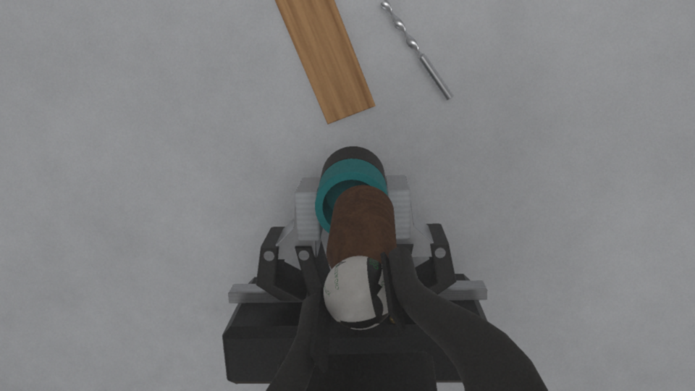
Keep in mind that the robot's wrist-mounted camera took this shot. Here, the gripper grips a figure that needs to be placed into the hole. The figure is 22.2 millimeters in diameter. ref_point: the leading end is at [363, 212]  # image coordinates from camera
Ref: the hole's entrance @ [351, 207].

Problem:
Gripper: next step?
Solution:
Tilt the figure's tail end 3.3° to the near side, pivoting on its leading end. Move the figure 4.4 mm left and 2.5 mm to the far side. Then slide it straight in.
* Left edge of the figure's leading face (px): [334, 212]
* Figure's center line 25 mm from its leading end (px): [362, 245]
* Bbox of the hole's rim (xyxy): [322, 179, 381, 234]
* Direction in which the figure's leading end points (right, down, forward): [0.05, -0.39, 0.92]
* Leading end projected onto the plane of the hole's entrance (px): [363, 201]
